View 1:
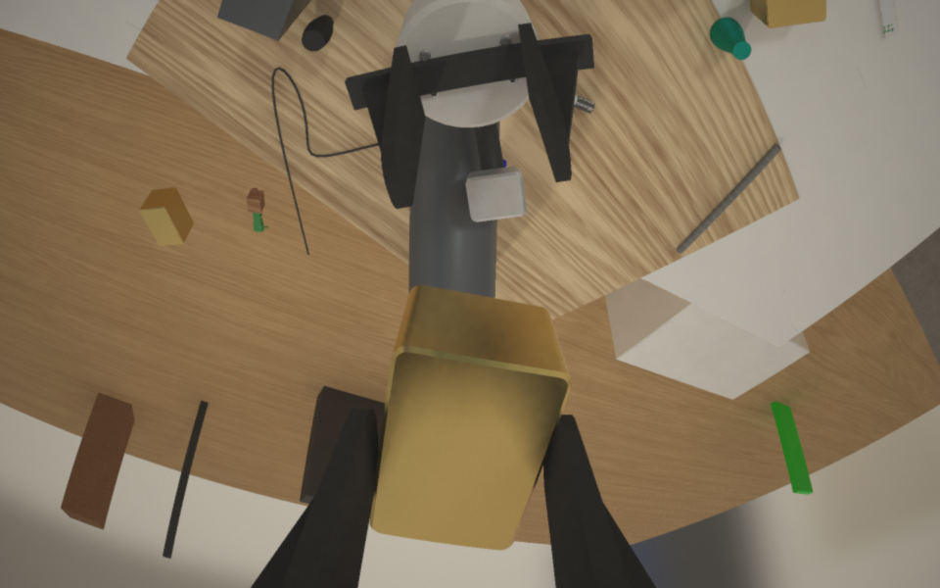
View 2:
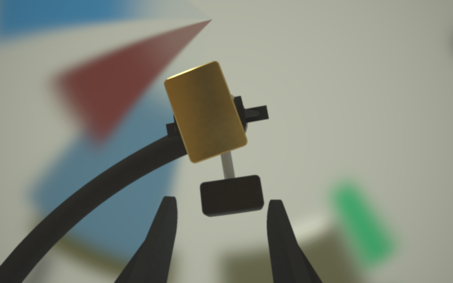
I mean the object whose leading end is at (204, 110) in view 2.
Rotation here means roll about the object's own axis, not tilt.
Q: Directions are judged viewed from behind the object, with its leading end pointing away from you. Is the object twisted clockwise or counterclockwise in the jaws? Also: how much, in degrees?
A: Clockwise, 9.4 degrees
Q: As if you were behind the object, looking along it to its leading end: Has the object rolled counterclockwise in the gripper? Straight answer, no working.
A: No
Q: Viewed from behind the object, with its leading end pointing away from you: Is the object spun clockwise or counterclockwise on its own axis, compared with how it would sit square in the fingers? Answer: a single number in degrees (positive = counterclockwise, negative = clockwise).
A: -9.4
